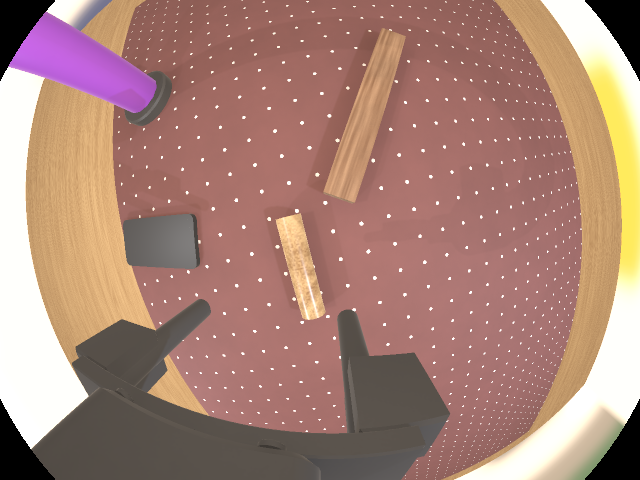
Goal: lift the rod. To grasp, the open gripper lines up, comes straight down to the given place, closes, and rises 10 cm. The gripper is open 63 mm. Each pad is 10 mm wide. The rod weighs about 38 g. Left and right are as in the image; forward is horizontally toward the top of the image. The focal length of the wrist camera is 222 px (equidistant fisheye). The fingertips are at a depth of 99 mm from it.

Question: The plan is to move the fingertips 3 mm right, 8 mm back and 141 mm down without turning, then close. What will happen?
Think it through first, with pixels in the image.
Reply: Open fingertips: [275, 263] and [333, 265]
Their height above the table: 7 mm
Way in: clear.
The fingers overlap it by 19 mm from their tips.
Width at the pads: 27 mm
Once gripped, the pads press on it about 15° from head-on.
Weight: about 38 g
Center of mass: [301, 267], 2 mm horizontally from the middle of where it's gripped
The pads can hold that.
Answer: It's held firmly, and lifts cleanly.

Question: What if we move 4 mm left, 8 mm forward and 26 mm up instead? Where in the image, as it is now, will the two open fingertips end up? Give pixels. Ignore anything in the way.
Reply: [172, 314] and [328, 333]

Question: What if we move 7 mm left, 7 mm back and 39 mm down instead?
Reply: [229, 295] and [322, 301]

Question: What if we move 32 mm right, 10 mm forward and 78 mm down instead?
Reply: [293, 259] and [372, 261]

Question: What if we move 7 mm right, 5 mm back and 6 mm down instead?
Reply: [229, 314] and [351, 322]
